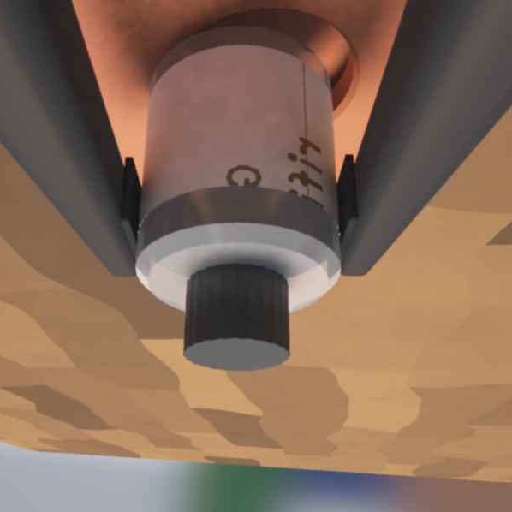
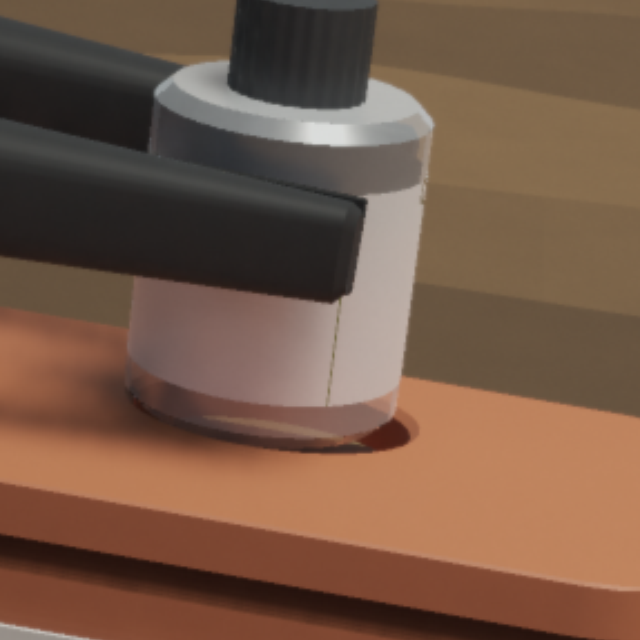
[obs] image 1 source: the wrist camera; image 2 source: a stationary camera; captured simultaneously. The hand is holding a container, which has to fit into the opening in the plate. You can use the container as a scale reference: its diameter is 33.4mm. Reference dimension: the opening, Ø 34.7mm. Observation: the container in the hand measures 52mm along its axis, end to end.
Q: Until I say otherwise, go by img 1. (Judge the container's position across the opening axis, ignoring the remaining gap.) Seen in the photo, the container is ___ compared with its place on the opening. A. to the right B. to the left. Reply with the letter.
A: B

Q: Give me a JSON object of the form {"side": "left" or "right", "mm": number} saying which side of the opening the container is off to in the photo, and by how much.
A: {"side": "left", "mm": 4.0}

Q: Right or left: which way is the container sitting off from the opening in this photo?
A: left

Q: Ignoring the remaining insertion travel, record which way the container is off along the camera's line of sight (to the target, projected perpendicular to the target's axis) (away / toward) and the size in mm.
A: Toward, 1.5 mm

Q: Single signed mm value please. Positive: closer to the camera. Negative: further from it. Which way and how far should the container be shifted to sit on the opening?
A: -1.5

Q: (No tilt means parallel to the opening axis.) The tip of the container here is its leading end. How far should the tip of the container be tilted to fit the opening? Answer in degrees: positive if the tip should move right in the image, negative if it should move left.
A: -4°

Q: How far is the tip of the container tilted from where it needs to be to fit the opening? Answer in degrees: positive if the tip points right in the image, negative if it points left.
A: +4°
